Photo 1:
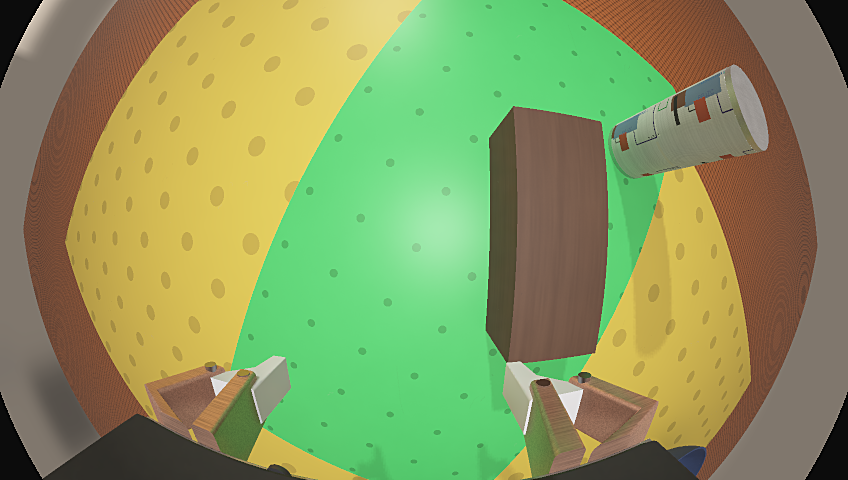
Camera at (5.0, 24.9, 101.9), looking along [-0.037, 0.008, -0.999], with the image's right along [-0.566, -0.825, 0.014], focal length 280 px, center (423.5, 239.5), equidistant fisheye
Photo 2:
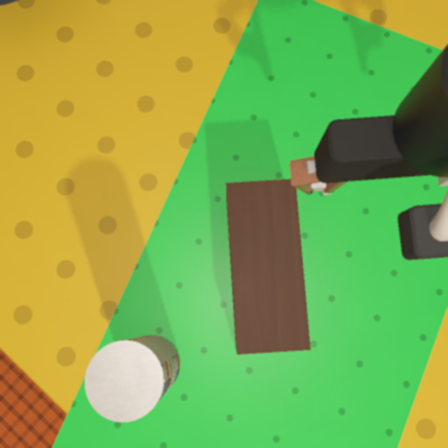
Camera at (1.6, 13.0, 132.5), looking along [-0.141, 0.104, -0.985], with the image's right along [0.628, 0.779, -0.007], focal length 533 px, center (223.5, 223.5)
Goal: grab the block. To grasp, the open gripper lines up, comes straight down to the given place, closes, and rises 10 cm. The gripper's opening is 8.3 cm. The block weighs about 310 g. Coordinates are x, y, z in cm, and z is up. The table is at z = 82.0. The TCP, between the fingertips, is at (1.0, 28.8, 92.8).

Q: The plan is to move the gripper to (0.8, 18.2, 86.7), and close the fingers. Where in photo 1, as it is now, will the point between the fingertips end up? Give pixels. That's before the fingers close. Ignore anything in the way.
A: (554, 225)

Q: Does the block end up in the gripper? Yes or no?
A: Yes

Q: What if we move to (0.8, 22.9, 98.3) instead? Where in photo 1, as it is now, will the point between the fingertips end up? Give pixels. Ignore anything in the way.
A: (641, 360)

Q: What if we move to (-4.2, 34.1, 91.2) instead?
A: (375, 473)

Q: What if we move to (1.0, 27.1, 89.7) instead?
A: (429, 330)

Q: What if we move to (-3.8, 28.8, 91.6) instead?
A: (458, 438)

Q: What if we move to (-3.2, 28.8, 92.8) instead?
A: (453, 447)

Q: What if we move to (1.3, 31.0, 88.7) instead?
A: (361, 357)

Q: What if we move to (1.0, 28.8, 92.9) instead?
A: (392, 384)

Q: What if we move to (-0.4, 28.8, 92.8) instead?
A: (415, 408)
